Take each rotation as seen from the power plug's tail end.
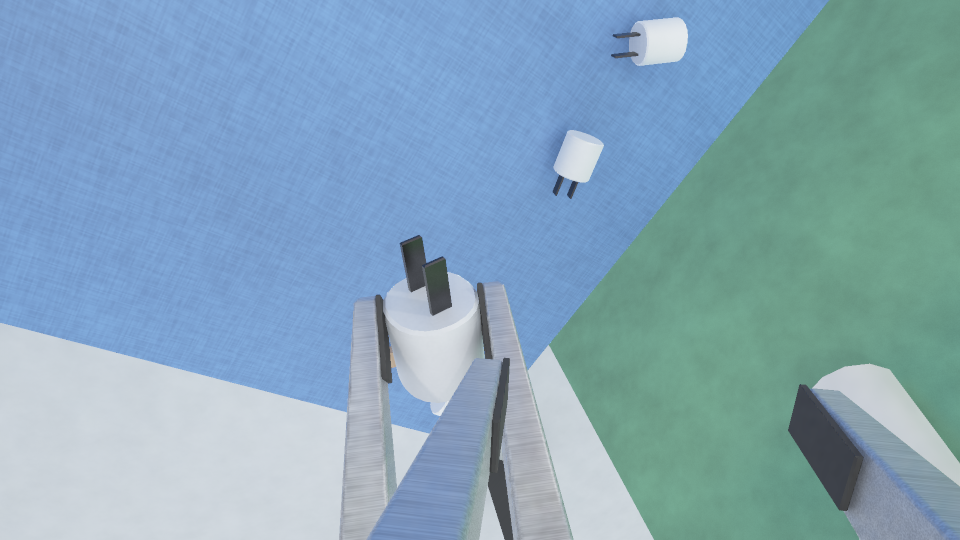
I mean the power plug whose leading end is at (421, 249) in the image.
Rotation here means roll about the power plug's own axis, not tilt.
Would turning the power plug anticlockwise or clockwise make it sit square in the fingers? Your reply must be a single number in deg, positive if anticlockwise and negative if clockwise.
+27.0
